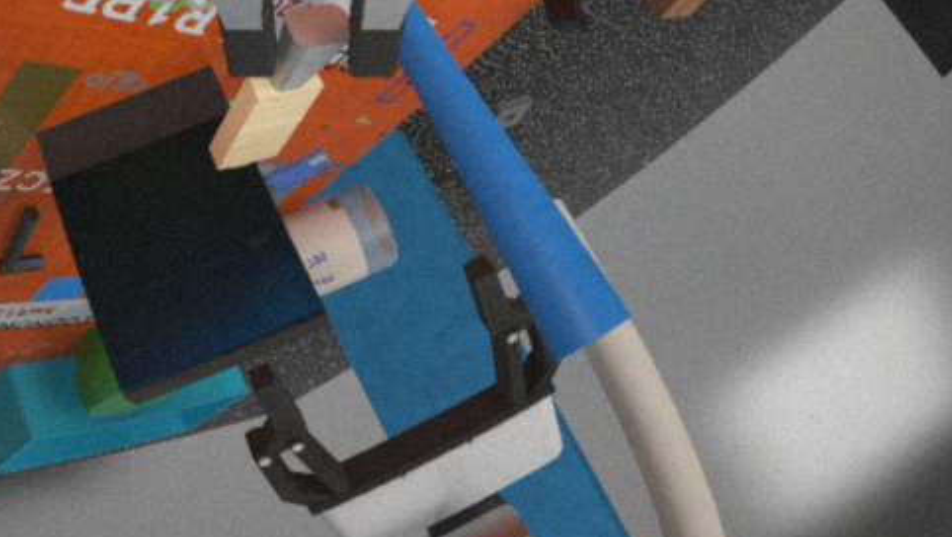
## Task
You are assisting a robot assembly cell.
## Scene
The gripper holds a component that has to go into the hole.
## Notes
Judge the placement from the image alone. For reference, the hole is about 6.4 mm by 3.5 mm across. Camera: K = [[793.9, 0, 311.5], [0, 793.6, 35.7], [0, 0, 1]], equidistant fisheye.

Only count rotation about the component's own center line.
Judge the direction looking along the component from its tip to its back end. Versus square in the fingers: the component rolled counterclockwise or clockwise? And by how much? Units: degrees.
Clockwise, 25°
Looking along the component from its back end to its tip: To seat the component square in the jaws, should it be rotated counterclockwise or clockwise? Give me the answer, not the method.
Clockwise
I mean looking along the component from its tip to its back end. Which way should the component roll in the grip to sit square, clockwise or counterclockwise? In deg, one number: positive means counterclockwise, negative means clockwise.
+25
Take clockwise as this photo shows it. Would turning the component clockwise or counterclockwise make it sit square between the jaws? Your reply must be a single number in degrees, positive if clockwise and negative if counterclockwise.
+25
